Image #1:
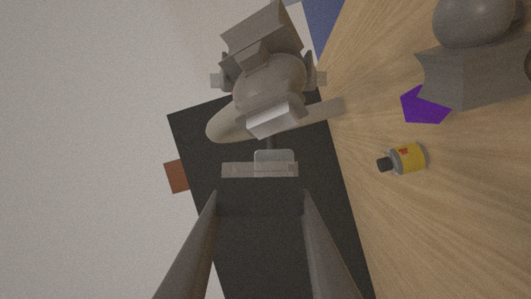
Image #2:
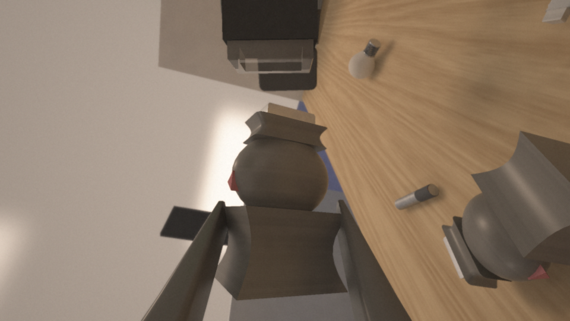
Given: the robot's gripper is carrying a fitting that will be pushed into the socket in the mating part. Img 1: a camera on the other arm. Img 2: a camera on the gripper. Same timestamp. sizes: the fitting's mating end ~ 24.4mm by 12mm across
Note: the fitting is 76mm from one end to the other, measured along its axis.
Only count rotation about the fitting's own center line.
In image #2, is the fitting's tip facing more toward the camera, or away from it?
away
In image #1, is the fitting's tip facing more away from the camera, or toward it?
toward
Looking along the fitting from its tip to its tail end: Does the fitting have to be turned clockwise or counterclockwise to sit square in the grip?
clockwise
